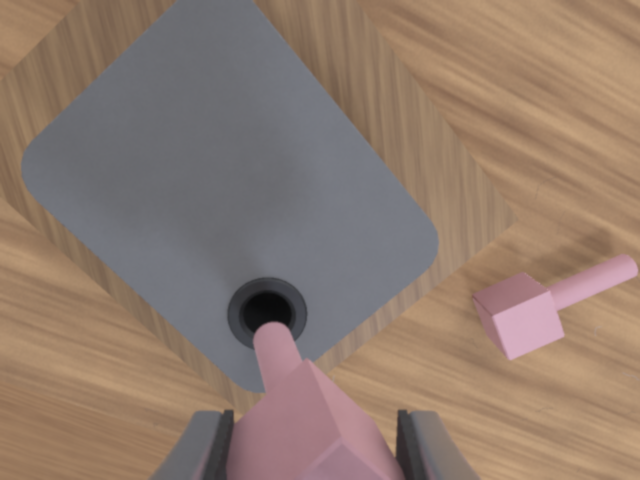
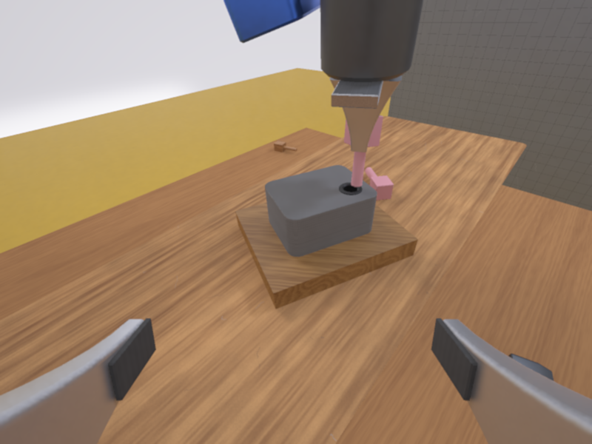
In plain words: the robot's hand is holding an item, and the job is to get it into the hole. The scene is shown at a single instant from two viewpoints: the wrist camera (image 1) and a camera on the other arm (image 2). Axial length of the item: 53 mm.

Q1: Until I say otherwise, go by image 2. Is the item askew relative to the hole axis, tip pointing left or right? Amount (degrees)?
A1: Left, 1°
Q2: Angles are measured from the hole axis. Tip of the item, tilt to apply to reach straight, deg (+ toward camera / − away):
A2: -9°
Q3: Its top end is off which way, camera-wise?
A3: Away from the camera.
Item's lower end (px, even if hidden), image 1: (272, 338)
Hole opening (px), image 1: (267, 316)
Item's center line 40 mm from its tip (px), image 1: (311, 456)
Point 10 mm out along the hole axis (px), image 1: (266, 336)
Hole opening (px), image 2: (350, 187)
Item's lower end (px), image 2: (356, 185)
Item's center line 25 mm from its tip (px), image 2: (359, 154)
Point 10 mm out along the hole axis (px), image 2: (351, 176)
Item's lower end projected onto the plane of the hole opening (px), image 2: (356, 187)
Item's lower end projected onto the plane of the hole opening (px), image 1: (272, 333)
